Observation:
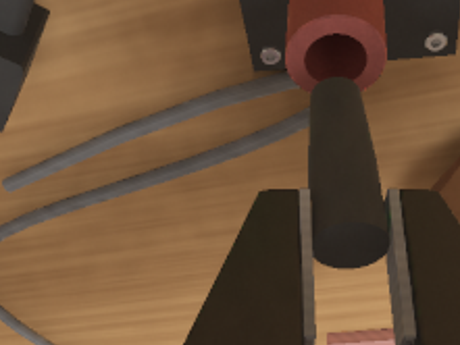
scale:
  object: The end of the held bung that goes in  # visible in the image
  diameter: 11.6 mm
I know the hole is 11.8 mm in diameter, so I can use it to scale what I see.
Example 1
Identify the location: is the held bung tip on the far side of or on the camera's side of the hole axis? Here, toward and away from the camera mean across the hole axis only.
Far side
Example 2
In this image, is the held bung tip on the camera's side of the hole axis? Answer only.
No
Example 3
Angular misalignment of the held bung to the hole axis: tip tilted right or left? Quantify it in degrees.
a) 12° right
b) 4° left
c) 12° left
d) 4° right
b
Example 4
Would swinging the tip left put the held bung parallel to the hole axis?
No
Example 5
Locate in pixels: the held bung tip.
(335, 97)
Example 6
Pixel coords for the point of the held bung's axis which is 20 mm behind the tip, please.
(343, 176)
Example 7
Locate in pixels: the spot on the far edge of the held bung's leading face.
(335, 116)
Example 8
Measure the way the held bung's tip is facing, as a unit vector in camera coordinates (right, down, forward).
[0.00, -0.81, 0.59]
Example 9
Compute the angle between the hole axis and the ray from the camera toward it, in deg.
38
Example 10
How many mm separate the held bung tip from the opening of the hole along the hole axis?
7 mm
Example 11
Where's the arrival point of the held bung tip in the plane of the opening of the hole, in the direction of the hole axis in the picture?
(335, 72)
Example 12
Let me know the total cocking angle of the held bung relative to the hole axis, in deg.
4
